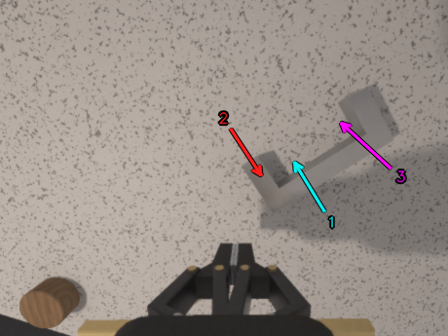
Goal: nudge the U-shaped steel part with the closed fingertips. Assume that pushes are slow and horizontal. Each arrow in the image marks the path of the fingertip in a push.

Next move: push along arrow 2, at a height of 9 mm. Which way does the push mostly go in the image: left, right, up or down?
down

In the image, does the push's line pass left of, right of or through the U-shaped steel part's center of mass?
Left of it

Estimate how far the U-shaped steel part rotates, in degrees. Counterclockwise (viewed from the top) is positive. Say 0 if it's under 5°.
17
